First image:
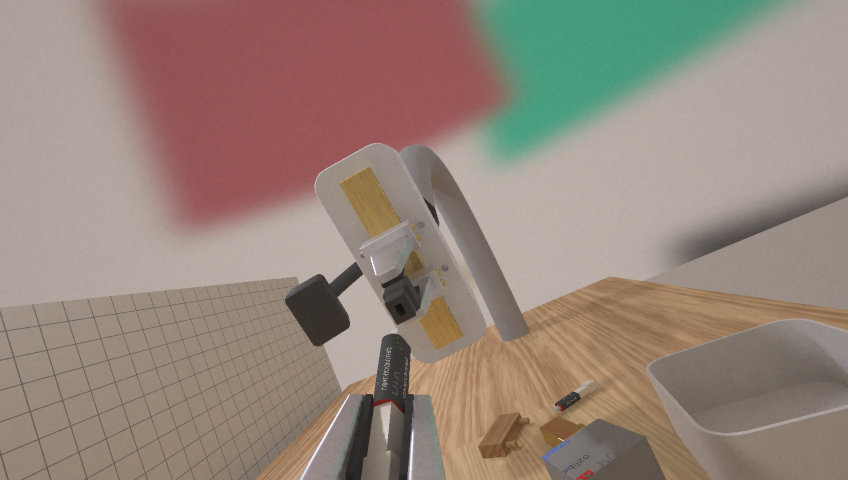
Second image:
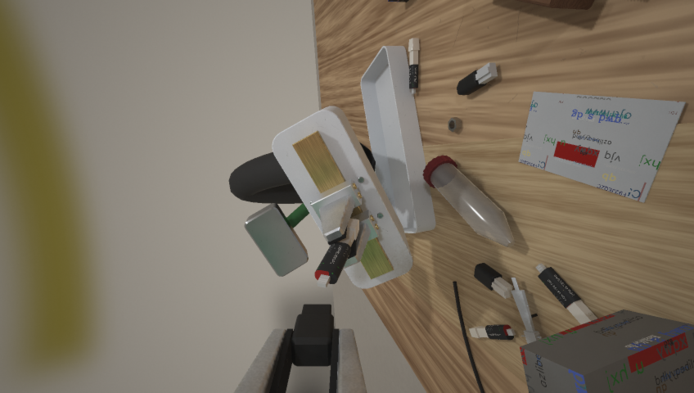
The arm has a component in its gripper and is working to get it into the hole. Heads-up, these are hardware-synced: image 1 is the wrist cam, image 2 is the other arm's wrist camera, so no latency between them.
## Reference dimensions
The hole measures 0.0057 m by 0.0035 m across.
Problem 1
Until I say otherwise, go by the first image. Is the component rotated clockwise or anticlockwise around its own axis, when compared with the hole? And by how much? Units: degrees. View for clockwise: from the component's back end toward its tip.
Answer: 0 deg

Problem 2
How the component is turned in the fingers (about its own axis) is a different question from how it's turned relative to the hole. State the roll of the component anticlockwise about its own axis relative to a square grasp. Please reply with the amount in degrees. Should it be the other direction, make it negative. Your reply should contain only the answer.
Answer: 28

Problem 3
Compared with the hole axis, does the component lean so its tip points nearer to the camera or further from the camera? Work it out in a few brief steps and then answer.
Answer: If it were straight, the component would be seen about 27° from end-on
It's seen about 47° from end-on
Its back end leans 47 - 27 = 20° further from the camera, so its tip points nearer to the camera
Answer: nearer
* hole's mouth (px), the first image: (400, 309)
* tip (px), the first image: (397, 332)
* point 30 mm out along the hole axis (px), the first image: (397, 342)
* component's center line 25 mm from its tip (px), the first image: (392, 388)
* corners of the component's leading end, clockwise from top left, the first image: (391, 329), (397, 327), (403, 335), (397, 337)
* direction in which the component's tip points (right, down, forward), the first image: [0.02, -0.54, 0.84]
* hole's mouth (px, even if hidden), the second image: (317, 313)
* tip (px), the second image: (321, 285)
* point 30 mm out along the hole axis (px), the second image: (322, 277)
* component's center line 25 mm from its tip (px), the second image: (336, 255)
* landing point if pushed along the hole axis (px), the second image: (317, 313)
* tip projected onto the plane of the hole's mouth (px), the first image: (400, 309)
